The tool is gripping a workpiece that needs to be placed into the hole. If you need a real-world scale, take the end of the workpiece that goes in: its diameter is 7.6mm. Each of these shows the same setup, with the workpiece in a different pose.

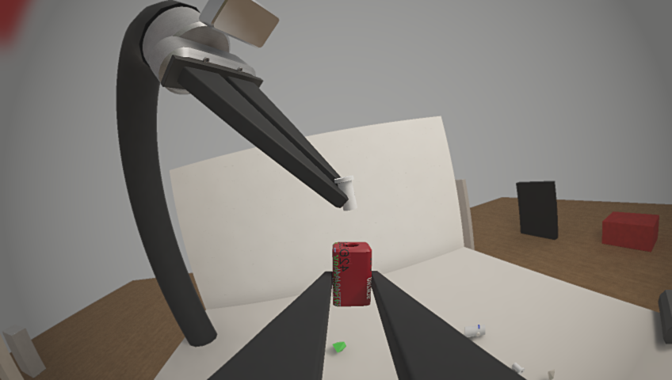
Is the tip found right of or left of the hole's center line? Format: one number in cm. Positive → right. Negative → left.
-0.01
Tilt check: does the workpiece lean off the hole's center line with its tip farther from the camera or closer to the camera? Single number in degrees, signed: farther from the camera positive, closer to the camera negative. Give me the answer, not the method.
5
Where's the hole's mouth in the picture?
(350, 244)

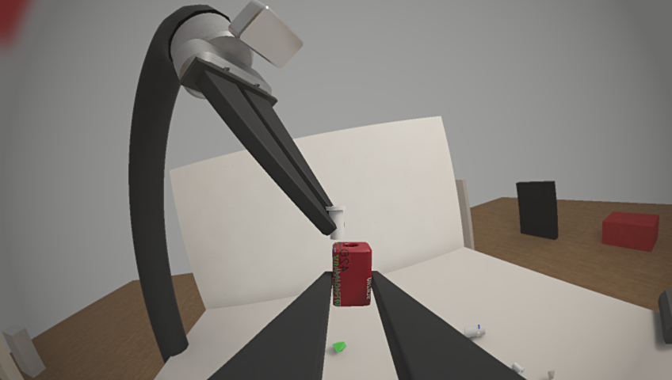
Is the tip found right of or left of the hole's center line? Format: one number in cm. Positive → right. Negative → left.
-0.70
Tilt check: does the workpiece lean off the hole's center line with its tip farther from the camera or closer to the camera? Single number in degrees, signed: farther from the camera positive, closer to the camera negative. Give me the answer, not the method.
-4
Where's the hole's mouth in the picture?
(350, 244)

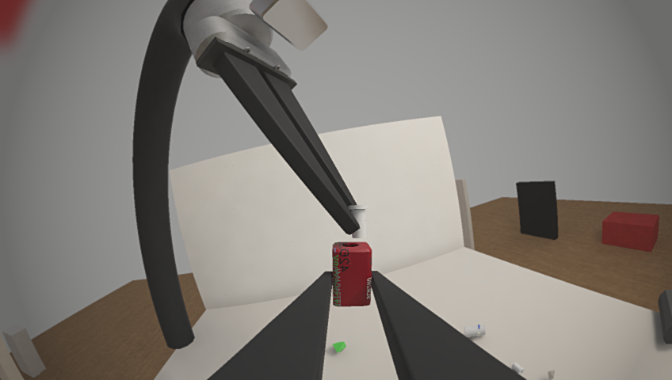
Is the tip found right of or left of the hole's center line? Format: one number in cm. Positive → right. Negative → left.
0.47
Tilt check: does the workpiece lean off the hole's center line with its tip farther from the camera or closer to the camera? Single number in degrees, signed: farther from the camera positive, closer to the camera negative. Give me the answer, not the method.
-6
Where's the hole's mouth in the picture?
(350, 244)

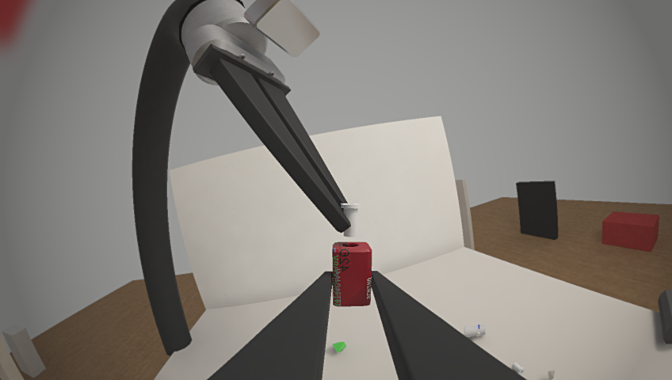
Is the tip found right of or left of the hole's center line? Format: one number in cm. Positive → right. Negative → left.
0.00
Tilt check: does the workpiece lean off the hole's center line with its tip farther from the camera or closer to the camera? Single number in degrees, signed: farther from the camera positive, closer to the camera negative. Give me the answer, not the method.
0
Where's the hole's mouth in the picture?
(350, 244)

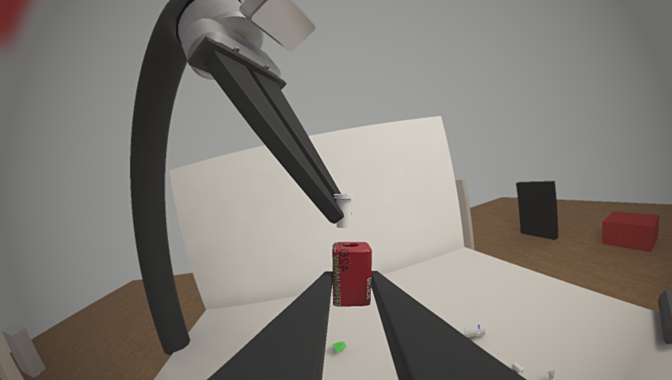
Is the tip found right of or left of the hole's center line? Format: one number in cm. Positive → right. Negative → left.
-0.35
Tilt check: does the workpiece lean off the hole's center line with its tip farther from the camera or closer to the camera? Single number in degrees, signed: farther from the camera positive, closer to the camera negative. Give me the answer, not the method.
0
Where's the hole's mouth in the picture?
(350, 244)

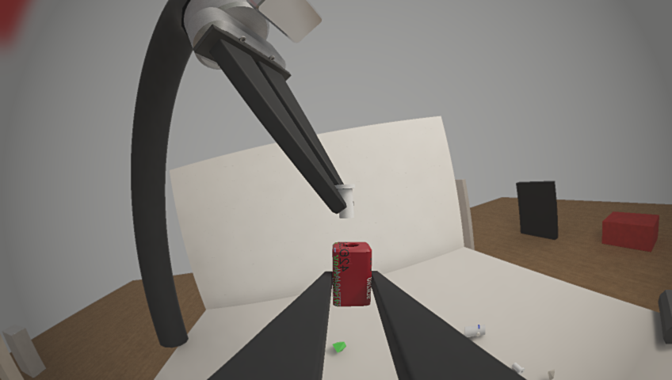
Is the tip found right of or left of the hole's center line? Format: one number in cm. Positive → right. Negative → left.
-0.20
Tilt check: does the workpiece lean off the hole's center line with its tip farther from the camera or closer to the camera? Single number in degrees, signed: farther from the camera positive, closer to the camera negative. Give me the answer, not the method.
-1
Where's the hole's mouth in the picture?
(350, 244)
